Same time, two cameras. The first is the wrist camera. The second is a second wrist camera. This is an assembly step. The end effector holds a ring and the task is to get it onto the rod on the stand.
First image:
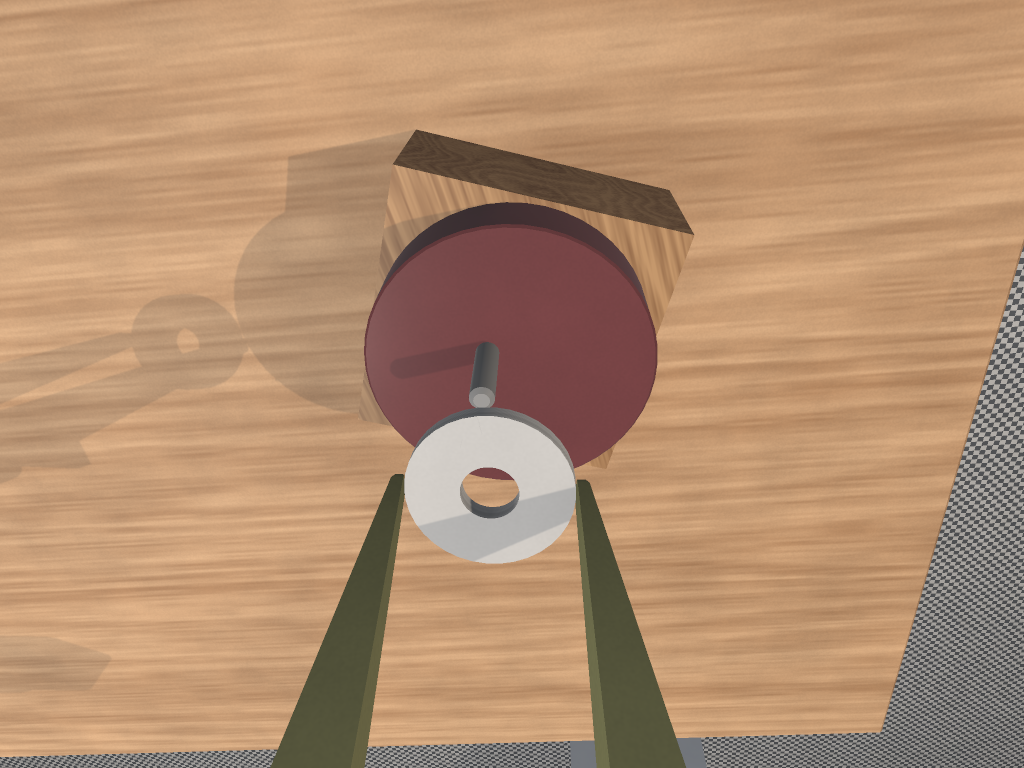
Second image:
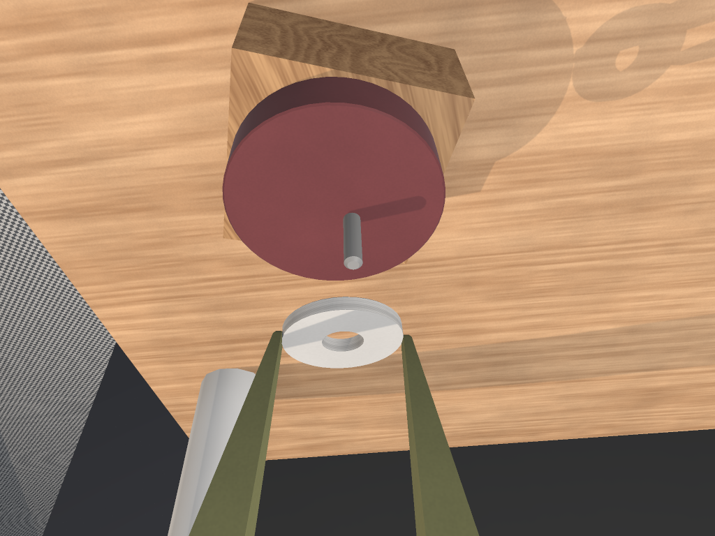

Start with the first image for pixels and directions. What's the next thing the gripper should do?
Swing the ring's back end 3 degrees right and 8 degrees away from the camera, pivoting on its leading end. Move the ring 4.0 mm left. Then guide it straight on.
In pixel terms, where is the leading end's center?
(491,482)
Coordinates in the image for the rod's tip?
(481,400)
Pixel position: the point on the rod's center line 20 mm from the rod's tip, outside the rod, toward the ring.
(475,451)
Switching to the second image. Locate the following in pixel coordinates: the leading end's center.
(342,328)
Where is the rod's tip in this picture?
(353,265)
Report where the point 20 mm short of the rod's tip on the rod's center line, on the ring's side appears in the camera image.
(354,311)
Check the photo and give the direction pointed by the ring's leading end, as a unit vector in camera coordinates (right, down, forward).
[-0.06, -0.80, 0.59]
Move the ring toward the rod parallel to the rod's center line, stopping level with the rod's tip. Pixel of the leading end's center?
(341,261)
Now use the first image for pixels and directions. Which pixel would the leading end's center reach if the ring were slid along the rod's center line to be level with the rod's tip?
(497,407)
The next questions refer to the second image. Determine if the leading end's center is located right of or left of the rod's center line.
left
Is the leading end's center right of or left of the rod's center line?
left
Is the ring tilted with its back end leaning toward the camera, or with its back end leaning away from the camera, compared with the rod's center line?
away
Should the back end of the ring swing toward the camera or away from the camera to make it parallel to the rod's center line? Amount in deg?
toward, 8 degrees
